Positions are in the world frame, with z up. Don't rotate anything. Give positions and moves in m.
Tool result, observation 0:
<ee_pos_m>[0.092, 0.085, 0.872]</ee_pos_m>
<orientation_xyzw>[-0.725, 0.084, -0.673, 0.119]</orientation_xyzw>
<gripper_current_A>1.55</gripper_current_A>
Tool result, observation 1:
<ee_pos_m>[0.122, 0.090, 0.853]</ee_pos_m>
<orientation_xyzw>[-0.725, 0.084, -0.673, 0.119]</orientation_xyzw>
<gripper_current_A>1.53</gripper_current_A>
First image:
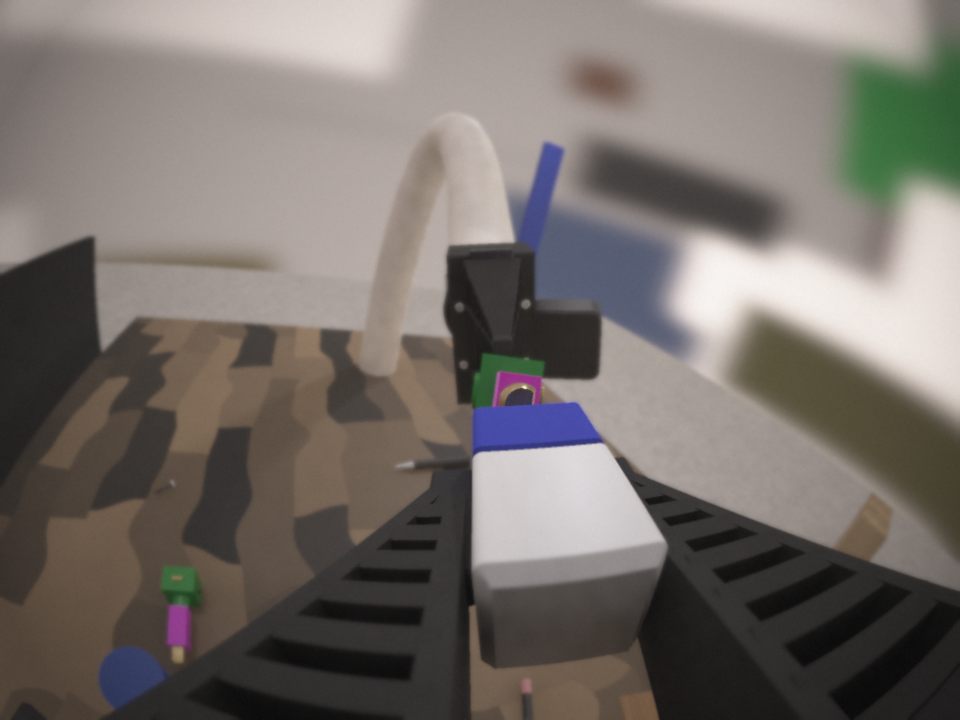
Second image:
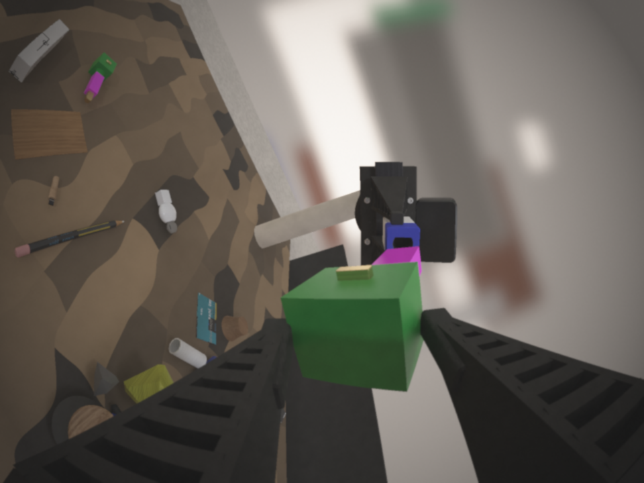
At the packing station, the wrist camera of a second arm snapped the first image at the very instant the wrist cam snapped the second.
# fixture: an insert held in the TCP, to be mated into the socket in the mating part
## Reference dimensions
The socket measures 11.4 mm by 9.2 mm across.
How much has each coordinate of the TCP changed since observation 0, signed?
[0.030, 0.005, -0.019]
